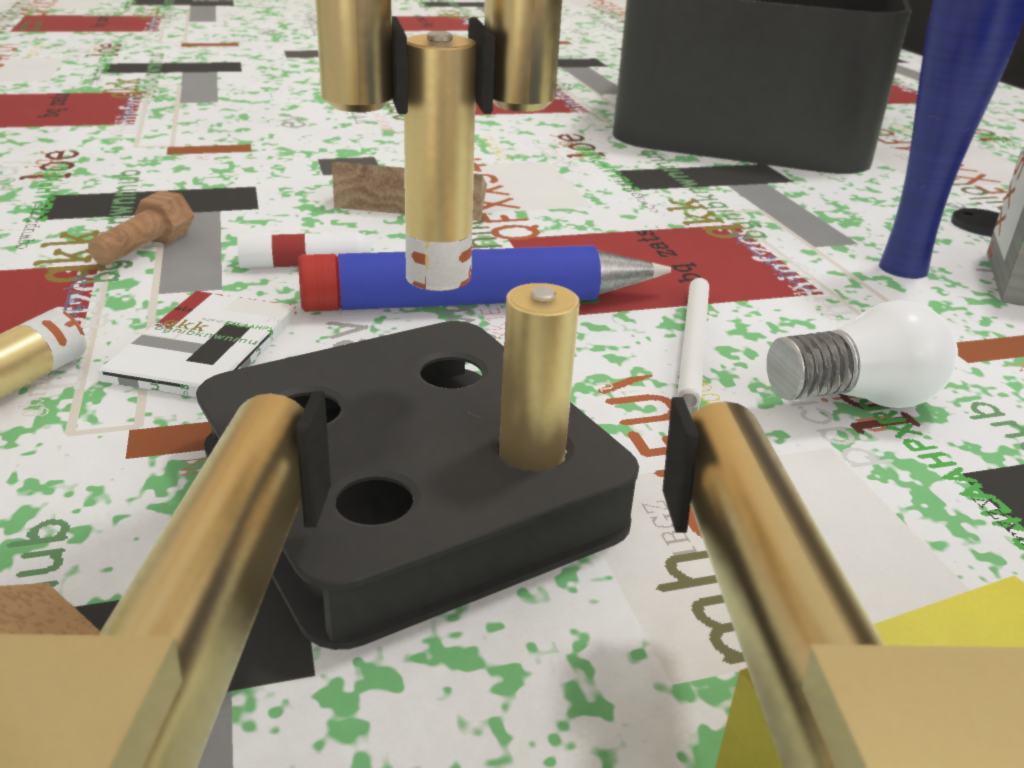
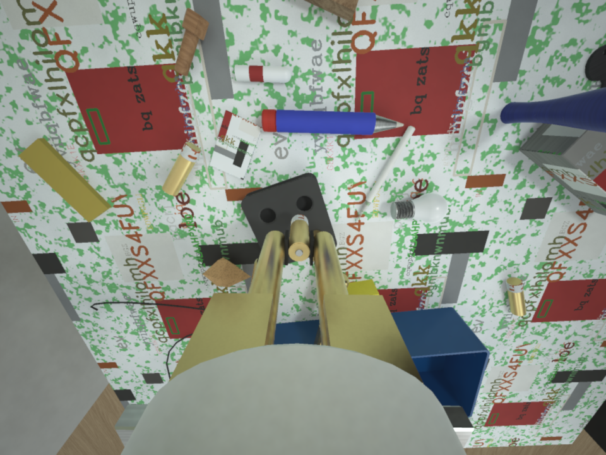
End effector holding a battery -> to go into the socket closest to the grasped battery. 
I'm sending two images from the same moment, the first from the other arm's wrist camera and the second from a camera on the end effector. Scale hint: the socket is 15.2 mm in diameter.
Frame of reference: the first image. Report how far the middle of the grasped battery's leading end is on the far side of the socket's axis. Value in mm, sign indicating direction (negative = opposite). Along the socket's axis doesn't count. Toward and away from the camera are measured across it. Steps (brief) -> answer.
The first image: tip at [438, 278], socket at [451, 369]
The second image: tip at [299, 222], socket at [304, 203]
Let g be the gap along the axis, d the offset away from the first image's camera, and s the offset to the right in the first image
s ≈ -3.1 mm
In the first image it looks 20.1 mm out along the axis: 0.86 g + 0.5 d = 20.1
In the second image it looks 15.1 mm out along the axis: 0.31 g - 0.93 d + 0.19 s = 15.1
Solving: g = 27.8 mm, d = -7.6 mm
Answer: -7.6
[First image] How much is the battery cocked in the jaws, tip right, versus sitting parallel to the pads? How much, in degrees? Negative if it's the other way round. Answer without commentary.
0
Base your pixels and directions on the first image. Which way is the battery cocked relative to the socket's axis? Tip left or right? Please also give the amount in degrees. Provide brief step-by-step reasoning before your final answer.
Tip at [438, 278]
50 mm back along its center line: [439, 40]
If it were straight, that would be at [439, 40]
The difference has a component of 0.0 px right
At about 5.21 px/mm, that's 0.0 / 5.21 = 0.0 mm
Its back end leans asin(0.0 / 50) = 0° that way
Answer: 0°
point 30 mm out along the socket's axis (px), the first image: [452, 254]
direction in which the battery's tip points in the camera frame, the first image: [-0.05, 0.86, 0.51]
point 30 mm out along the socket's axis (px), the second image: [304, 215]
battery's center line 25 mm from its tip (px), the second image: [299, 235]
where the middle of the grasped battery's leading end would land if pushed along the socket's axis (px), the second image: [299, 210]
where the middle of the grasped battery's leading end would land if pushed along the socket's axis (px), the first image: [437, 385]
